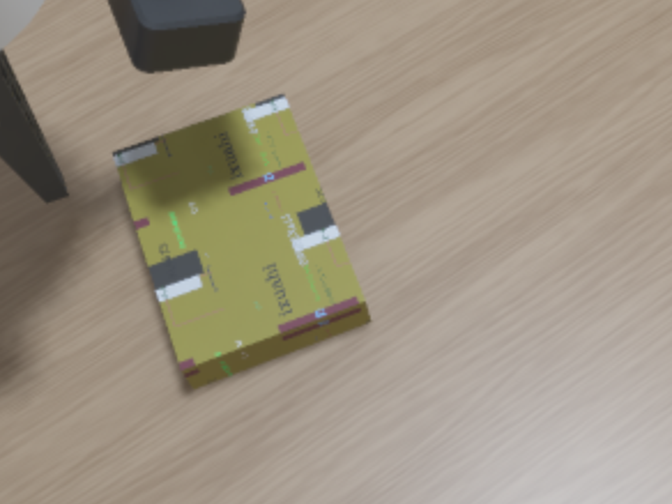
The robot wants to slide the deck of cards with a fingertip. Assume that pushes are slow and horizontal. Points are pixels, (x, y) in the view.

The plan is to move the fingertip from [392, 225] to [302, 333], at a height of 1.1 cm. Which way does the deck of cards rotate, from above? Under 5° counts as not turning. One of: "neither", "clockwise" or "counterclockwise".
clockwise
